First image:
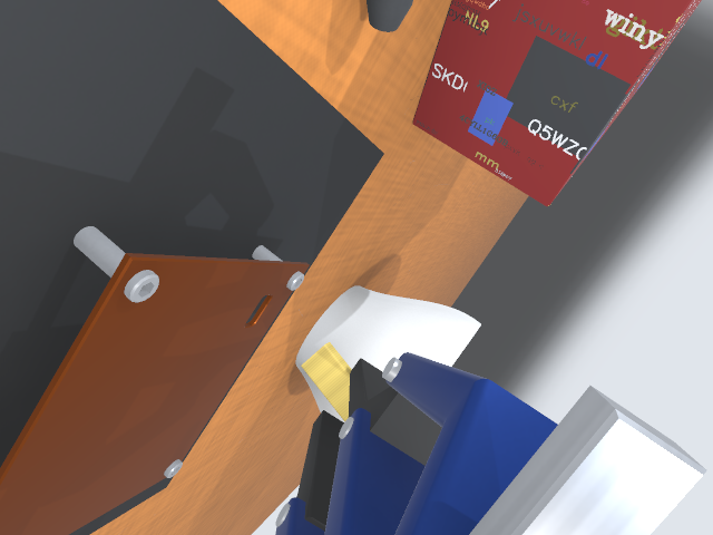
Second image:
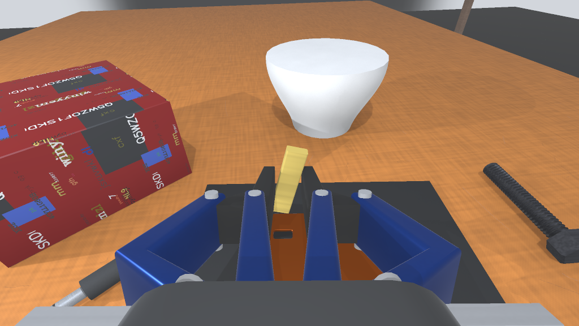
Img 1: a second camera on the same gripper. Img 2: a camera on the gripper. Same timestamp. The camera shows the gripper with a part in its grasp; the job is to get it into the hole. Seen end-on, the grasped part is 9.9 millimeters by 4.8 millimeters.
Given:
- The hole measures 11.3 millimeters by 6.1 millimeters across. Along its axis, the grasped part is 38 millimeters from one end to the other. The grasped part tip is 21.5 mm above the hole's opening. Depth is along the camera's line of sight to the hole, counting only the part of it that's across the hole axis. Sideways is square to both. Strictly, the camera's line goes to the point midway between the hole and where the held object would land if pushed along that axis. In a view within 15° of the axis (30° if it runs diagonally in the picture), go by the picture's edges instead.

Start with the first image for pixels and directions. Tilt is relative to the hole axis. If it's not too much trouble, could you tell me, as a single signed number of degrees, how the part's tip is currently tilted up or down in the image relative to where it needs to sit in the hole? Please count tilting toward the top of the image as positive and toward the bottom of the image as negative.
+12°
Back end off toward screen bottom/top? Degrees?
Toward screen bottom, 12°
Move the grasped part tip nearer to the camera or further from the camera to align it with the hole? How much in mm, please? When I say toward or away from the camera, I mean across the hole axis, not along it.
0 mm
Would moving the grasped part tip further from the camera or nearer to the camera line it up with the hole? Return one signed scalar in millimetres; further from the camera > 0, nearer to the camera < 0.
0
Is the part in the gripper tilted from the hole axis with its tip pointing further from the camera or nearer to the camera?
Nearer
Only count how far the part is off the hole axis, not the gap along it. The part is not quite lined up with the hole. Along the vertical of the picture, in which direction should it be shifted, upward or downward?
Downward
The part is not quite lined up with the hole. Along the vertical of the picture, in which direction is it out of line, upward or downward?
Upward
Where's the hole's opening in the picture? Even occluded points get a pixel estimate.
x=258, y=311
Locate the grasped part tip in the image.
x=315, y=353
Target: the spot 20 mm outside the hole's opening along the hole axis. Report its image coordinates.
x=309, y=353
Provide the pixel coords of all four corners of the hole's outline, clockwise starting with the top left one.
x=263, y=296, x=273, y=295, x=253, y=325, x=243, y=327
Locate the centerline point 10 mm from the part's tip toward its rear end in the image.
x=337, y=381
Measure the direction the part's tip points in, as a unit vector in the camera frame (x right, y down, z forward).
[-0.64, -0.75, 0.17]
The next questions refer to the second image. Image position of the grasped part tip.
x=279, y=209
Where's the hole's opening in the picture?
x=282, y=233
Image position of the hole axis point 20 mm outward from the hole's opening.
x=281, y=210
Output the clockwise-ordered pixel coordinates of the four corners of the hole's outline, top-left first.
x=273, y=229, x=292, y=229, x=292, y=238, x=273, y=238
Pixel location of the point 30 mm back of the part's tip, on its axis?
x=293, y=164
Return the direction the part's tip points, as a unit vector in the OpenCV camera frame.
[-0.23, 0.79, 0.56]
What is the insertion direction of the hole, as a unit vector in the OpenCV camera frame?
[0.01, 0.79, 0.62]
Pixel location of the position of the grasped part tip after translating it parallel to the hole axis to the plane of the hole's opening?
x=281, y=234
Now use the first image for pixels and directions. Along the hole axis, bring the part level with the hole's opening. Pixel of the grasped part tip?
x=260, y=308
